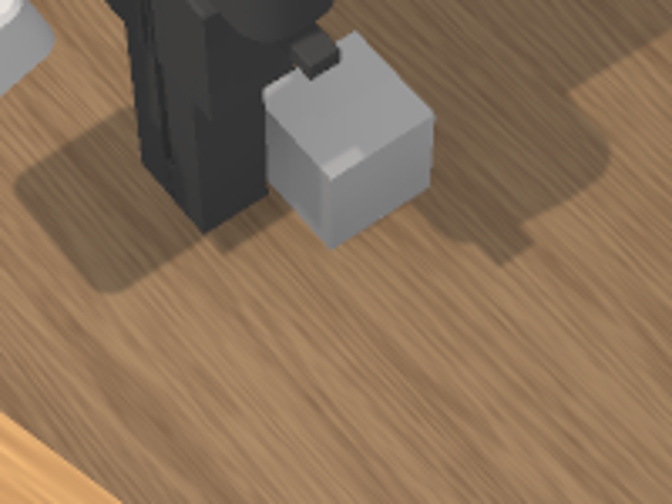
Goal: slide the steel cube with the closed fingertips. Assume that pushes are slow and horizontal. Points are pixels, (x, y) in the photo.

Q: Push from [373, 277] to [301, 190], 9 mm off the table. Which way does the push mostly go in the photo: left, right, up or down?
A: up

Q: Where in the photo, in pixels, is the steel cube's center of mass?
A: [343, 141]

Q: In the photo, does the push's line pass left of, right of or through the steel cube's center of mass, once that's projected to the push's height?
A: Left of it

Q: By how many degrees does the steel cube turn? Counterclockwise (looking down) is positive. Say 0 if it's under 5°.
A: -36
